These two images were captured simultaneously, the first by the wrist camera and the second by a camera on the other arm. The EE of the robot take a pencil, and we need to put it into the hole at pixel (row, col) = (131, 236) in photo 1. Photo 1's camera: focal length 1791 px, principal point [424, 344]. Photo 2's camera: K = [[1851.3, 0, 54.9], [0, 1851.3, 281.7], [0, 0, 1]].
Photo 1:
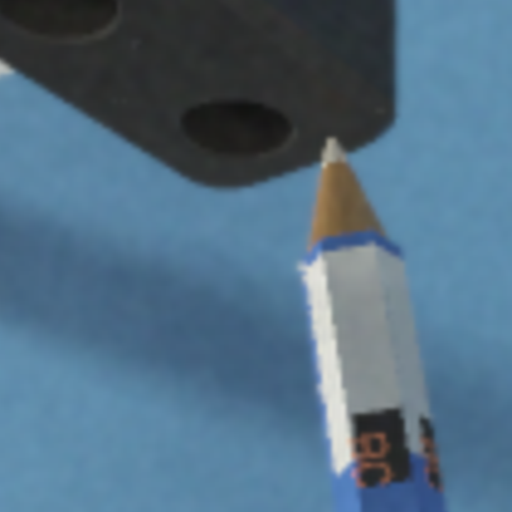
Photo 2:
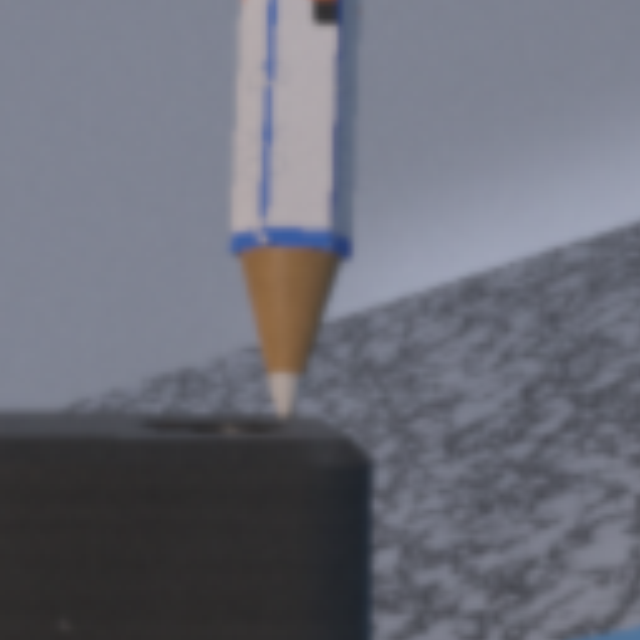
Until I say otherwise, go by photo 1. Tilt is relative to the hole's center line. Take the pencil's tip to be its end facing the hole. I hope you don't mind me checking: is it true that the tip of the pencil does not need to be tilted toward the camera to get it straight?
No
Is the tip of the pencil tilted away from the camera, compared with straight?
Yes
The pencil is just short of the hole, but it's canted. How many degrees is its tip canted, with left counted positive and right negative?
+9°
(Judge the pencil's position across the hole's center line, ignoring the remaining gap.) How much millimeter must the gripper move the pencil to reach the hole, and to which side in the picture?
9 mm to the left
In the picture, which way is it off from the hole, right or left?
right
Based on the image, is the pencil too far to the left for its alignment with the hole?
No
